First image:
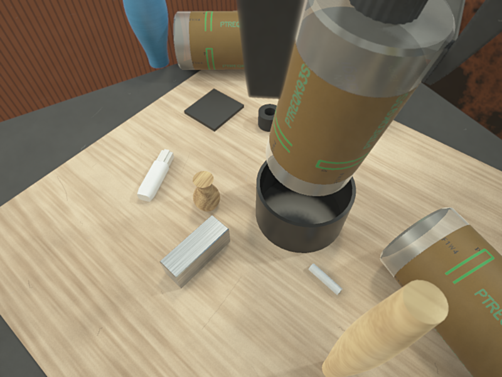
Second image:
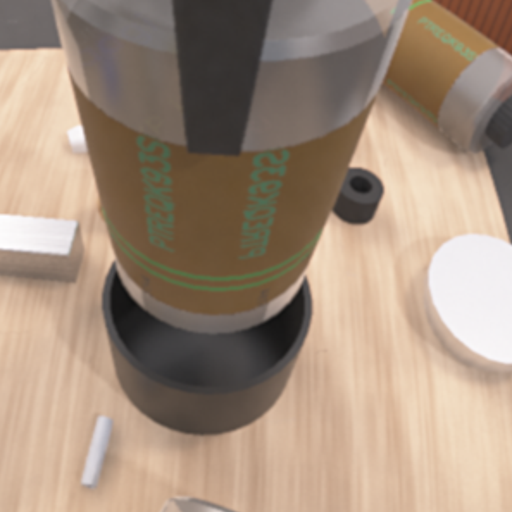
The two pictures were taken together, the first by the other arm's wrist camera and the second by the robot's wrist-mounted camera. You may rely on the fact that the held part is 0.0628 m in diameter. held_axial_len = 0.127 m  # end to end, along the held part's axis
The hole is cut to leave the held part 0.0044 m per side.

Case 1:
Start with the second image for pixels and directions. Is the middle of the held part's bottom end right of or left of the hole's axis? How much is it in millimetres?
0.2 mm left

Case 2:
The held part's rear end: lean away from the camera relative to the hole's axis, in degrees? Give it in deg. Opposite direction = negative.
-9

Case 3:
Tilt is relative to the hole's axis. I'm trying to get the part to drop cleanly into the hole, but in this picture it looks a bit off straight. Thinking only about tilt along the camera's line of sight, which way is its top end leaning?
Toward the camera
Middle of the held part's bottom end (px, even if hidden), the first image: (309, 158)
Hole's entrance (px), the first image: (305, 183)
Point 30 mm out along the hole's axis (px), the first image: (311, 158)
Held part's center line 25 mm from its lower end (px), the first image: (319, 136)
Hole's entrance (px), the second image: (208, 295)
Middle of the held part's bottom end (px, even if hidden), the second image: (211, 243)
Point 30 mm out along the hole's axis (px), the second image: (212, 246)
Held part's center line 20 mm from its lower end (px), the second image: (214, 211)
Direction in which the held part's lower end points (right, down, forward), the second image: [0.01, 0.31, 0.95]
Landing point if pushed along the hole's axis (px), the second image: (207, 291)
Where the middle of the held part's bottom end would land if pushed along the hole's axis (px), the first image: (303, 182)
